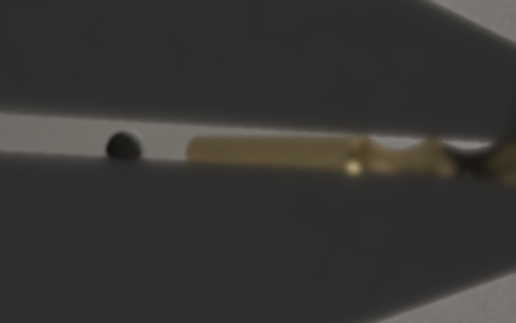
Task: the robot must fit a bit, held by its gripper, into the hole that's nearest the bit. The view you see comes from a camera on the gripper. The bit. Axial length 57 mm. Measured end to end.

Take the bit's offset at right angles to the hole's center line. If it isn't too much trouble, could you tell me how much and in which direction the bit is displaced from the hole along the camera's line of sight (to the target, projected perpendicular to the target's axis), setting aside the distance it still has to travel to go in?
1.3 mm toward the camera

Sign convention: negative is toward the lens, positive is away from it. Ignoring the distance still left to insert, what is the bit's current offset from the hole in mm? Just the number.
-1.3

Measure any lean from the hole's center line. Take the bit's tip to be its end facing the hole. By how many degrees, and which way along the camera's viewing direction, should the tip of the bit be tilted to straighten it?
7° away from the camera
